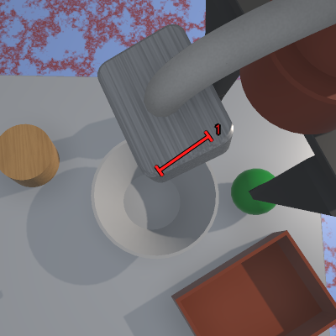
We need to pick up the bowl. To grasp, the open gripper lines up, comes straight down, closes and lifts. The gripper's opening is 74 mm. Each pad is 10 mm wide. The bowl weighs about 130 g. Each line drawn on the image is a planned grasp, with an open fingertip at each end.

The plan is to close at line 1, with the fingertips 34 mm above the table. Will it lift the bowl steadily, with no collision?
No
